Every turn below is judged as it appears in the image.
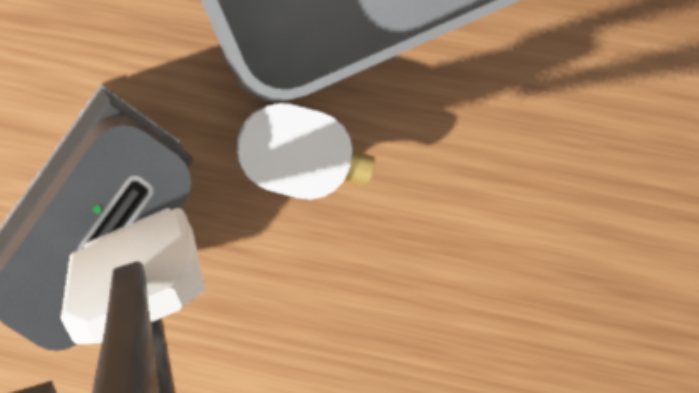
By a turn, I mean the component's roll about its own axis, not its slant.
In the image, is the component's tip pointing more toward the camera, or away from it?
away

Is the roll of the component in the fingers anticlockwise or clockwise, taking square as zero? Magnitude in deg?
6° anticlockwise

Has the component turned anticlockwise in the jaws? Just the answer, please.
yes
